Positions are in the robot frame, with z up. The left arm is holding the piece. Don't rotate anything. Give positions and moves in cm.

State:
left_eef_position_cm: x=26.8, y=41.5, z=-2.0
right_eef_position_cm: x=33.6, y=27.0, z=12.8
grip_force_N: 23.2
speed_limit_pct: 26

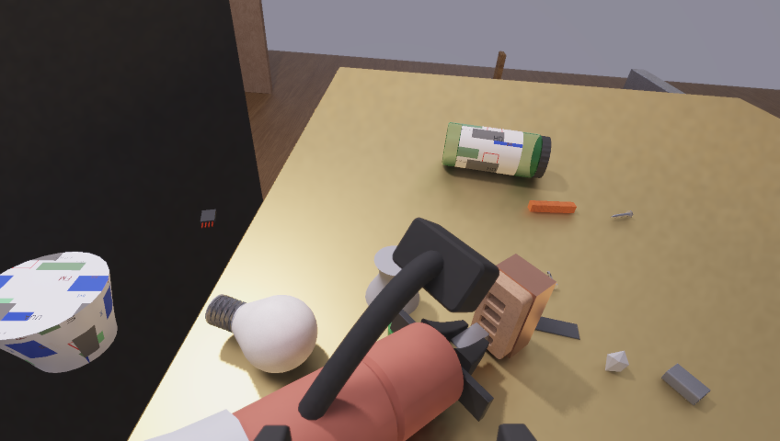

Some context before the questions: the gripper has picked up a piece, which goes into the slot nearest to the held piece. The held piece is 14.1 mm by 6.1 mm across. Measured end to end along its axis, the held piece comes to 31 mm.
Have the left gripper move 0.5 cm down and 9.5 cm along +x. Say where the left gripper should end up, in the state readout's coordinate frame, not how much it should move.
x=36.3, y=41.5, z=-2.5
